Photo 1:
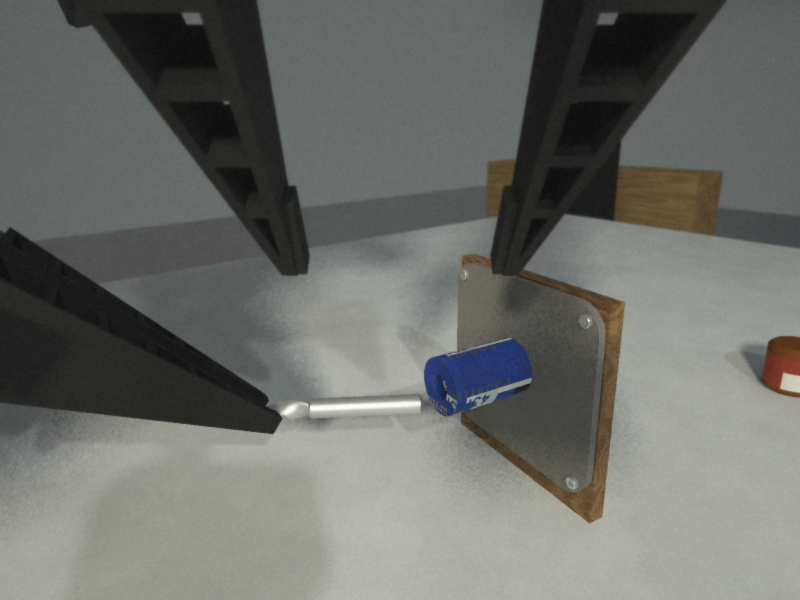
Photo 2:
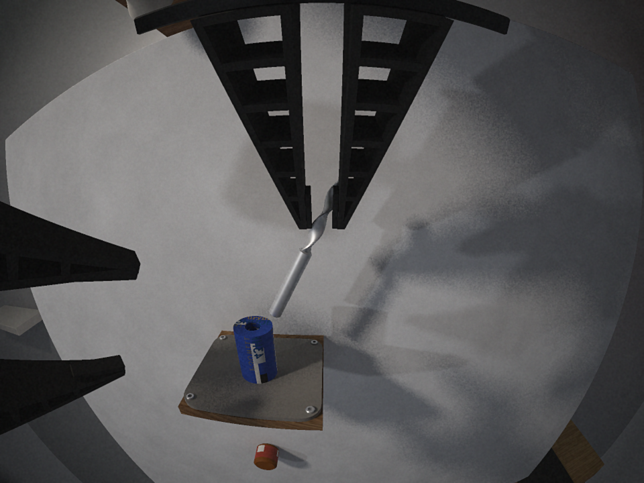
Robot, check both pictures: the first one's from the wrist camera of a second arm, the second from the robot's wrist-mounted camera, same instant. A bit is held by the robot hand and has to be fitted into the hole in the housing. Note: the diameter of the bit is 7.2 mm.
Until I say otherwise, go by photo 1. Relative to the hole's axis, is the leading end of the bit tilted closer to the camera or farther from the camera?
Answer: Closer

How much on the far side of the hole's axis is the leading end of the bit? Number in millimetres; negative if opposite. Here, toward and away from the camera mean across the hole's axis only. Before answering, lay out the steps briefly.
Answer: Photo 1: leading end at (421, 403), hole at (439, 386)
Photo 2: leading end at (274, 314), hole at (252, 325)
Let g be the gap along the axis, d the offset away from photo 1's camera, and s the offset downward in photo 1
s ≈ 3.9 mm
In photo 1 it looks 8.1 mm out along the axis: 0.88 g + 0.48 d - 0.01 s = 8.1
In photo 2 it looks 12.9 mm across the axis (right is positive): 0.97 d - 0.25 s = 12.9
Solving: g = 1.4 mm, d = 14.3 mm
So: 14.3

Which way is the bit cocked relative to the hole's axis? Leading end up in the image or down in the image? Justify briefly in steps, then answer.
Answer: Leading end at (421, 403)
50 mm back along its center line: (285, 409)
If it were straight, that would be at (291, 443)
The difference has a component of 35.4 px up in the image
At about 2.92 px/mm, that's 35.4 / 2.92 = 12.1 mm
Its rear end leans asin(12.1 / 50) = 14° that way, so its leading end points down in the image
So: Down

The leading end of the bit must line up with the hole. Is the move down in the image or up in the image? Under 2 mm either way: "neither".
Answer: Up
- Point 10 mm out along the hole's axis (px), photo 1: (415, 394)
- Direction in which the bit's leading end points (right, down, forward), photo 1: [1.00, -0.04, 0.04]
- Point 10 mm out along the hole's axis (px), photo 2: (250, 309)
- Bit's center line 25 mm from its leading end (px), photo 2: (292, 277)
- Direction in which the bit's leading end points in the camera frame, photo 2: [-0.44, 0.86, 0.24]
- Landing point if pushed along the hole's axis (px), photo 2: (274, 316)
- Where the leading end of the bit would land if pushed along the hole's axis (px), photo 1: (425, 402)

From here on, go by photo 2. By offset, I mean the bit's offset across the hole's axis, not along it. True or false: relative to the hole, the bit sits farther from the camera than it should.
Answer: True

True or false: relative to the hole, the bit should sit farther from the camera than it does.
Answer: False

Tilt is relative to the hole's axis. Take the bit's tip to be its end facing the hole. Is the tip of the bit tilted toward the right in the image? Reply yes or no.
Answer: no

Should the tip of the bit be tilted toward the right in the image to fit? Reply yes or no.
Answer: yes

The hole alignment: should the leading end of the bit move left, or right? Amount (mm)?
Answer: 12.5 mm left

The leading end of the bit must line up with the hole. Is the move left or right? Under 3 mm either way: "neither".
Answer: Left
